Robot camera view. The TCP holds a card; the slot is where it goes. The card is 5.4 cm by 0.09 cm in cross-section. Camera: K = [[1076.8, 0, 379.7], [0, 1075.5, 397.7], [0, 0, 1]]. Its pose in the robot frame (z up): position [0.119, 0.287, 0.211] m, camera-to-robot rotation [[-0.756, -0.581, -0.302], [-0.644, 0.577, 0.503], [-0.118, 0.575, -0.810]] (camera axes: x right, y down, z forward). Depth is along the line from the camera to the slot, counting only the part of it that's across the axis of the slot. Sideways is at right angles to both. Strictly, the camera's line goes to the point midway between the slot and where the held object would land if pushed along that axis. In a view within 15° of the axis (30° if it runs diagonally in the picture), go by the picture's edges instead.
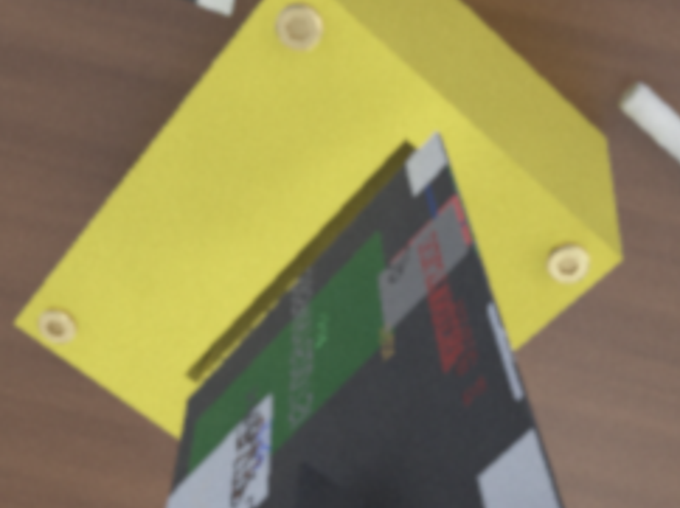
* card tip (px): [305, 274]
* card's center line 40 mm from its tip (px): [305, 433]
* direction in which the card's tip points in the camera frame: [-0.06, -0.53, 0.85]
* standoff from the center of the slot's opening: 11.1 mm
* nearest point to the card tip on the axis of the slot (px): [277, 309]
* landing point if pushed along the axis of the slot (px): [318, 238]
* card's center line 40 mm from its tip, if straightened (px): [242, 449]
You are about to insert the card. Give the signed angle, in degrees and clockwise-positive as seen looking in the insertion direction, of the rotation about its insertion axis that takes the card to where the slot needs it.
-2°
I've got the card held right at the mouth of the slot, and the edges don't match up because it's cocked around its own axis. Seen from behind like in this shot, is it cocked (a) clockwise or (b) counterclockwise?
a
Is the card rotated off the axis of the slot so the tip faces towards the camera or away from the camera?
away
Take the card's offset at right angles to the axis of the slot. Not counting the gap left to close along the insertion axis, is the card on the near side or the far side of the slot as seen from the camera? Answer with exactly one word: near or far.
near
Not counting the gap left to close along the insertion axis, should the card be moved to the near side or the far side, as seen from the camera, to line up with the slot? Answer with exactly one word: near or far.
far
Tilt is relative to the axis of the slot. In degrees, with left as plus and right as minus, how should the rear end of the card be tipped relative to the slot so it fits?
+8°
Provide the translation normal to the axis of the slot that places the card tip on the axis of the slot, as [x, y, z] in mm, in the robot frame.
[-0.5, 7.3, 0.0]
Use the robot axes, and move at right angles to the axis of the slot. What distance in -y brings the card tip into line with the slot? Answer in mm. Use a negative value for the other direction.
-7.3
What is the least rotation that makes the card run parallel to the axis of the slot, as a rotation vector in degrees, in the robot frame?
[-9, 6, 0]
